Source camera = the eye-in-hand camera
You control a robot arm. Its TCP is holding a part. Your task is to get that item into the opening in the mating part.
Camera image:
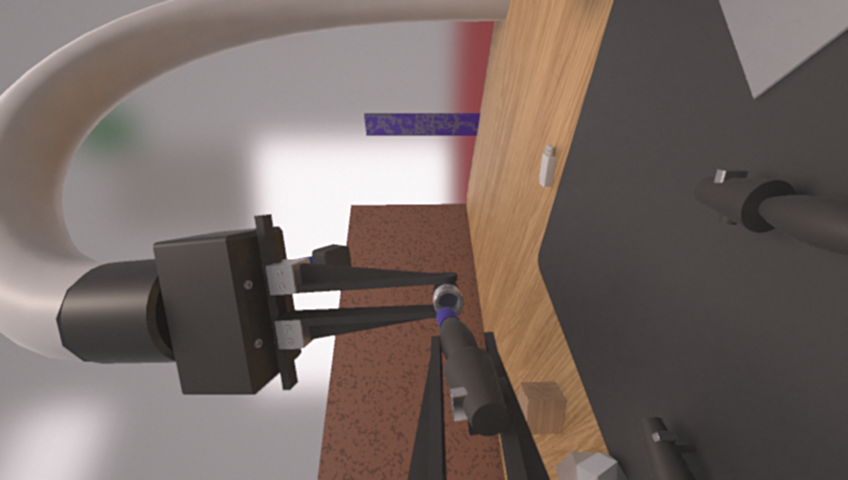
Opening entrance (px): (448,303)
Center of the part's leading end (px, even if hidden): (446,316)
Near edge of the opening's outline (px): (446,293)
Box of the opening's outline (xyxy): [437, 292, 459, 313]
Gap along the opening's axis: 0.004 m
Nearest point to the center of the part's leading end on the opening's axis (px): (449,306)
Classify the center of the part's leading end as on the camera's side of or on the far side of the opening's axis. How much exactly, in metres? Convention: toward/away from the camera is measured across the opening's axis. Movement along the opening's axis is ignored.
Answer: Far side, 0.005 m
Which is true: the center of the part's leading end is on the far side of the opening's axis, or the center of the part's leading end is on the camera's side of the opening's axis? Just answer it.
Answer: Far side
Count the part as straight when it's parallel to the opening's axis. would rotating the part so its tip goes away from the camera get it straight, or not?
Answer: yes
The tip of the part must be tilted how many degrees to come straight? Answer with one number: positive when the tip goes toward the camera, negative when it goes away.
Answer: -6°
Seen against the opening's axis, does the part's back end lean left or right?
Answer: Right
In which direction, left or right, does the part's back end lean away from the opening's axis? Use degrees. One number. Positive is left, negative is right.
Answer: -5
